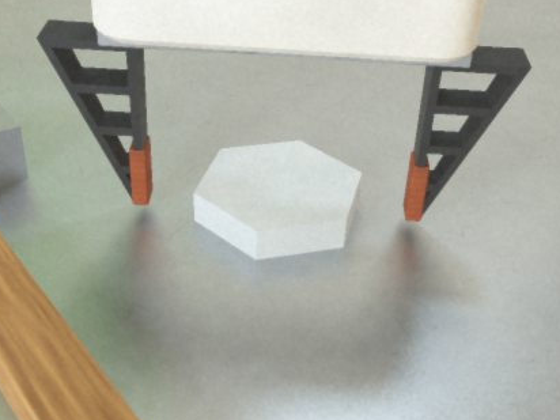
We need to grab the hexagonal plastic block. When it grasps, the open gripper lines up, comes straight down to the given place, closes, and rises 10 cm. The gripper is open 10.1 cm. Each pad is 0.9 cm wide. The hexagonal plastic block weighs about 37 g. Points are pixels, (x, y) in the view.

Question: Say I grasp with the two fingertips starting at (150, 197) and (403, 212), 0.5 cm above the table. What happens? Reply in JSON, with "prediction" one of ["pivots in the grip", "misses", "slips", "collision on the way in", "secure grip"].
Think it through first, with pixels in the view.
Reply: Way in: clear.
The fingers overlap it by 0.8 cm from their tips.
Width at the pads: 6.3 cm
Once gripped, the pads press on it about 10° from head-on.
Weight: about 37 g
Center of mass: (279, 196), 0.4 cm horizontally from the middle of where it's gripped
The pads can hold that.
Answer: {"prediction": "secure grip"}
